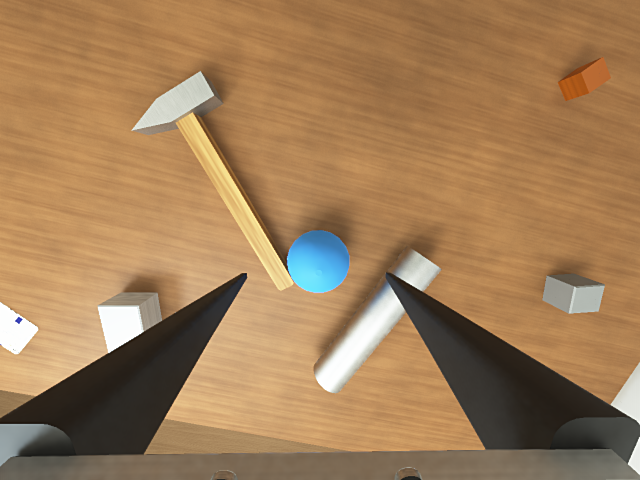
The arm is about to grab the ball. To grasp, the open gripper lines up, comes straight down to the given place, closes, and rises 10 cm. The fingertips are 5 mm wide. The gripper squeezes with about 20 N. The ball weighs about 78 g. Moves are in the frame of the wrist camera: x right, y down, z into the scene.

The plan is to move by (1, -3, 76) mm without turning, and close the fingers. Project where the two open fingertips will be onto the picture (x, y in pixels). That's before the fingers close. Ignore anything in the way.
(271, 260) and (365, 260)

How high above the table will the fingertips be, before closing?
26 mm

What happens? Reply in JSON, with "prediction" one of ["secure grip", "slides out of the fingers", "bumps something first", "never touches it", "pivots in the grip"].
{"prediction": "secure grip"}
